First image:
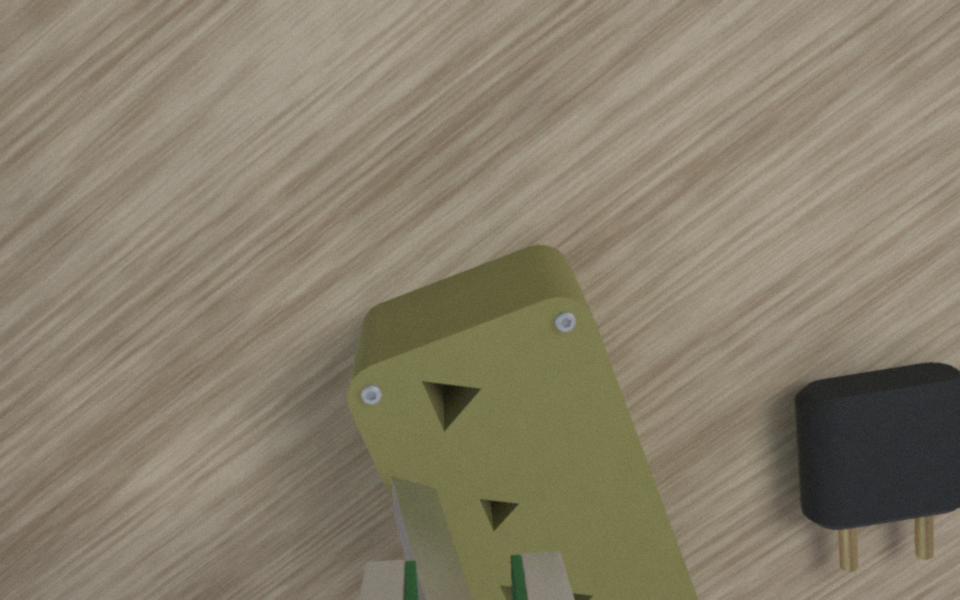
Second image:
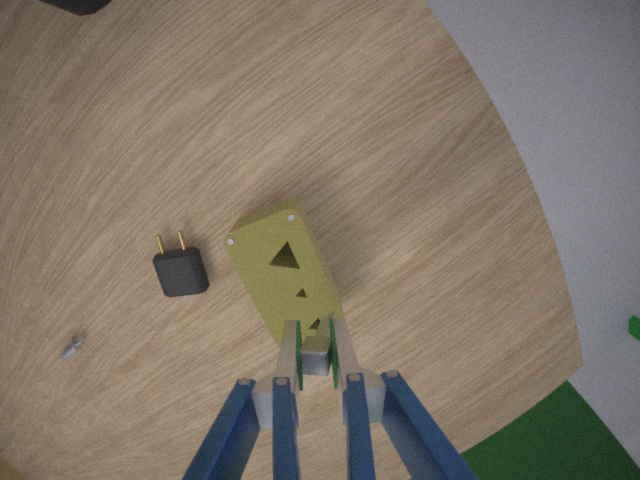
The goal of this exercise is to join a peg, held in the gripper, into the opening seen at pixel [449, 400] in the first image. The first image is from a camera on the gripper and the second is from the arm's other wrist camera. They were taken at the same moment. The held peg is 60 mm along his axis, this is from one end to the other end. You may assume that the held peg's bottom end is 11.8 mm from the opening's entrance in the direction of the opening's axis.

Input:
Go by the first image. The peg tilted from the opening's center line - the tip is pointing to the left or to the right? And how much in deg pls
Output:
left, 12°

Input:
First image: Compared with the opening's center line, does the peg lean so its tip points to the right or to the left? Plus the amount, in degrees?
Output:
left, 12°

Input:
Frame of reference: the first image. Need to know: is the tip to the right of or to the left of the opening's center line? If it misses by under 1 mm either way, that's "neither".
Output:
left

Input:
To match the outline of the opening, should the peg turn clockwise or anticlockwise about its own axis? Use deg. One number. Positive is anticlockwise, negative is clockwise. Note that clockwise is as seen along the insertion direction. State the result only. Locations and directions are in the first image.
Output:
+19

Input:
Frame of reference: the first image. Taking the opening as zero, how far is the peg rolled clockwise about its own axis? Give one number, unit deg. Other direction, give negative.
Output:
+19

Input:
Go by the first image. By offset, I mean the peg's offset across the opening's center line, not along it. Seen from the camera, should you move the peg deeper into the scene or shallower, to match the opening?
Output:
Shallower

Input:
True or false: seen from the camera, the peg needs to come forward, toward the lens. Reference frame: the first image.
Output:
True

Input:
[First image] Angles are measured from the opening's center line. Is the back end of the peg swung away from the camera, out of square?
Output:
Yes

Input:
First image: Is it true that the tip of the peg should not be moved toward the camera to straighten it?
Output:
Yes
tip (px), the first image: (407, 493)
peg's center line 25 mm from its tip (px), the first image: (434, 586)
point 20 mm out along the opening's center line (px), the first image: (450, 446)
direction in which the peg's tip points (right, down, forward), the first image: [-0.25, -0.48, 0.84]
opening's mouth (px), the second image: (316, 325)
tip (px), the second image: (330, 317)
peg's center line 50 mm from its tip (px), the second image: (317, 354)
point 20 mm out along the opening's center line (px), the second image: (318, 343)
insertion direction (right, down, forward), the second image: [-0.04, -0.32, 0.95]
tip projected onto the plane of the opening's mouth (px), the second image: (329, 308)
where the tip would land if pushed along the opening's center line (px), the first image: (408, 464)

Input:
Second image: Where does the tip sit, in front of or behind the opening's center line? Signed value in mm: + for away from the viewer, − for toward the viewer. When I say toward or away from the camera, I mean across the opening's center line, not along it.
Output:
-13.1

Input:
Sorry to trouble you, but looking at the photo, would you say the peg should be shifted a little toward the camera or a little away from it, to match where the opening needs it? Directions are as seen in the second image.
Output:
away
